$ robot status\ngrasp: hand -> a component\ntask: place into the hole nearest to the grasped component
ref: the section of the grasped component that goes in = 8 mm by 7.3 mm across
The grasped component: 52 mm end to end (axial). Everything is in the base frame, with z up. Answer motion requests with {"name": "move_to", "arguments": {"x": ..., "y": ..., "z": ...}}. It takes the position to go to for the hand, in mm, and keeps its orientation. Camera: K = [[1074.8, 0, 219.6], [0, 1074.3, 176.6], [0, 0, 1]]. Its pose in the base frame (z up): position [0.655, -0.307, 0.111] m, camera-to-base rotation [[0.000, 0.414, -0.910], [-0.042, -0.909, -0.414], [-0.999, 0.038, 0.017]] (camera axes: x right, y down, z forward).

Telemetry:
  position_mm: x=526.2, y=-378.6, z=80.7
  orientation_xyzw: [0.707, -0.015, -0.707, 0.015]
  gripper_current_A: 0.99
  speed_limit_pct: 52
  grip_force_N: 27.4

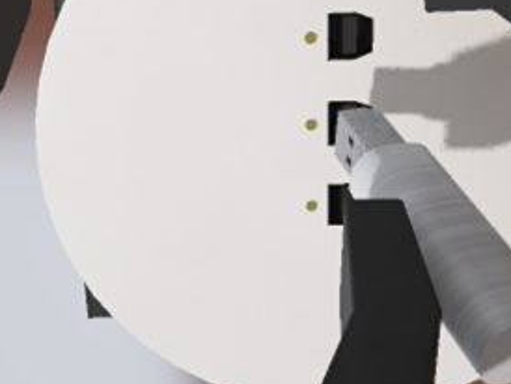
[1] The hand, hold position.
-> {"name": "move_to", "arguments": {"x": 526.2, "y": -378.6, "z": 80.7}}

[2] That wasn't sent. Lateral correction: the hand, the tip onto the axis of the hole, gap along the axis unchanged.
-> {"name": "move_to", "arguments": {"x": 526.2, "y": -382.3, "z": 80.5}}
